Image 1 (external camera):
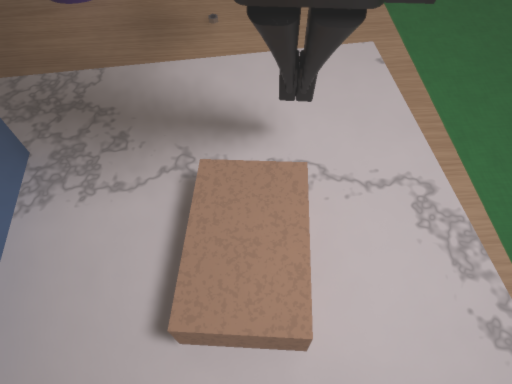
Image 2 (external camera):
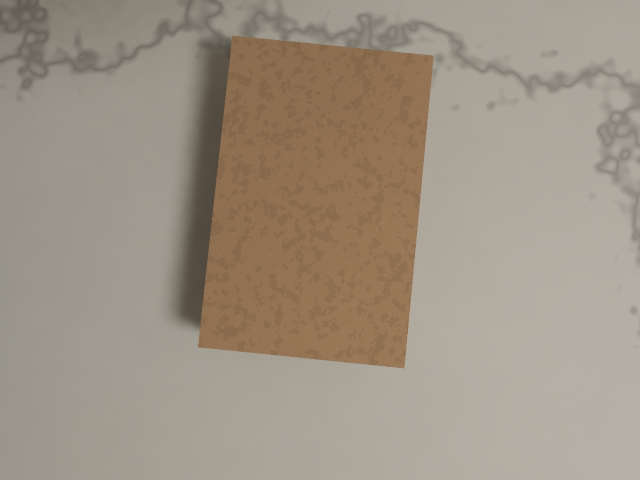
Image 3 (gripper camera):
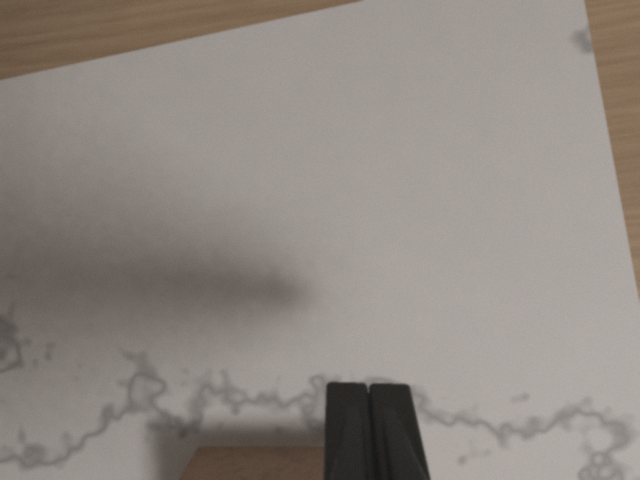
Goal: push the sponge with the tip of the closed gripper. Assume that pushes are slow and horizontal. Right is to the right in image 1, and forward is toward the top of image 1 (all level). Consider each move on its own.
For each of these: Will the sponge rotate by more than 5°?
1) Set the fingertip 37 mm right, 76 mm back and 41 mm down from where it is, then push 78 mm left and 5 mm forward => Yes
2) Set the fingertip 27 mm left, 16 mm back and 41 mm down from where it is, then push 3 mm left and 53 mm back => No
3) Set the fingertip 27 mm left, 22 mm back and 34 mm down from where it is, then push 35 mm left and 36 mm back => Yes
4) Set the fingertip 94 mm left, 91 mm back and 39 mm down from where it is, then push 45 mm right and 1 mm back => No
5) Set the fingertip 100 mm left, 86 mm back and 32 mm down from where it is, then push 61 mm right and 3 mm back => No
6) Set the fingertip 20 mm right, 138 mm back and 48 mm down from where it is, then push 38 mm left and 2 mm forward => Yes
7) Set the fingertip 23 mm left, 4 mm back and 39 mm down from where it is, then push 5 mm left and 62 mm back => No
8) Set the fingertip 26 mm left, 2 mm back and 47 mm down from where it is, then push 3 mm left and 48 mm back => No
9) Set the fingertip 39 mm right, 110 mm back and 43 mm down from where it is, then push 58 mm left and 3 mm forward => Yes
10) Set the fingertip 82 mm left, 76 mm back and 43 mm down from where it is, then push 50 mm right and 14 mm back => No
